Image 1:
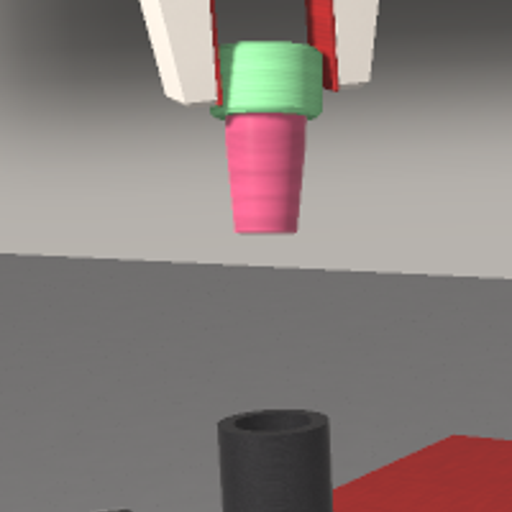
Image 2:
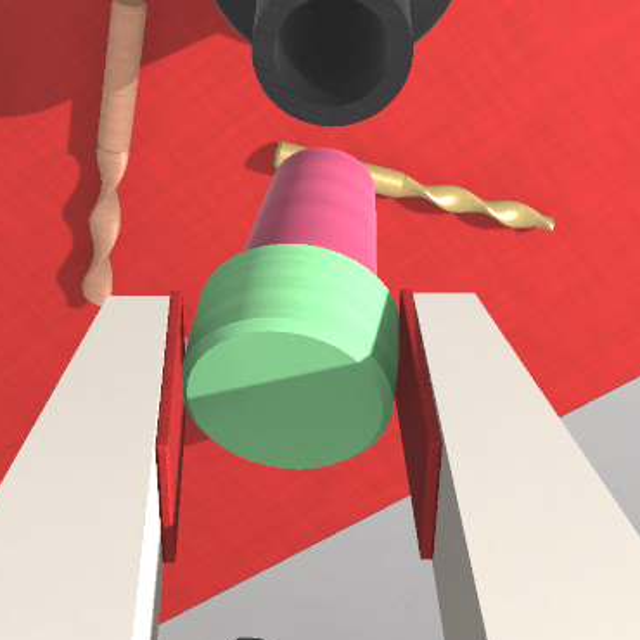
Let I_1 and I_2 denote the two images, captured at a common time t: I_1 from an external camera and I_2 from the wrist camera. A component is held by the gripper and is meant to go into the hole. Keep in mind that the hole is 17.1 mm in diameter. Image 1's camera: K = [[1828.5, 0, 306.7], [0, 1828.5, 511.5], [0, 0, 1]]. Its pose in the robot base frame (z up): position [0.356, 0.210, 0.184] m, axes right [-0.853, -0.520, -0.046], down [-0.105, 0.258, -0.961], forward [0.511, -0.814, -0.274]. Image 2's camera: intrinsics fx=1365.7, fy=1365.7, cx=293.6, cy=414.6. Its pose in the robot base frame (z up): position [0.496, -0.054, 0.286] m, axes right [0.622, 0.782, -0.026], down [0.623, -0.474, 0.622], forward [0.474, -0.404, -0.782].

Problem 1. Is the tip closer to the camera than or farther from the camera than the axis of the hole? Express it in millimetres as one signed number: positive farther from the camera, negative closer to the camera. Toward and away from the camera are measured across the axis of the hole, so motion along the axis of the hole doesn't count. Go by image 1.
1.0

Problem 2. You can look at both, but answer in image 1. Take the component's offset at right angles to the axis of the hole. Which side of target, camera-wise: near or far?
Far.

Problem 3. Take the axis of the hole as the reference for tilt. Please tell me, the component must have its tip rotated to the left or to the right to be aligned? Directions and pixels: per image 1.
To the right.

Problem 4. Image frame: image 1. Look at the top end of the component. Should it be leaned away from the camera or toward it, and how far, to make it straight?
Toward the camera, 10 degrees

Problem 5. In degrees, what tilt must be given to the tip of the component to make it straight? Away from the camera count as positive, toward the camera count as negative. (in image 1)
+10°
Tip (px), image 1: [266, 232]
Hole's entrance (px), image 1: [273, 421]
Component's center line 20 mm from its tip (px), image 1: [265, 133]
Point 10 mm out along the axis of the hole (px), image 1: [270, 375]
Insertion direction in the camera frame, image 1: [0.05, 0.96, 0.27]
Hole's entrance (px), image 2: [332, 52]
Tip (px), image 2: [323, 190]
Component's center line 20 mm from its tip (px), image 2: [304, 297]
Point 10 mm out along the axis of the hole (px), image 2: [331, 82]
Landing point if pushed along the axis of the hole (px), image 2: [326, 57]
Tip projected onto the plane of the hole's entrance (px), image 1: [275, 420]

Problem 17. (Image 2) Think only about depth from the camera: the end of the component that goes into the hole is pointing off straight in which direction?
Toward the camera

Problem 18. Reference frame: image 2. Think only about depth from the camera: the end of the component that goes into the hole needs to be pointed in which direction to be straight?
Away from the camera
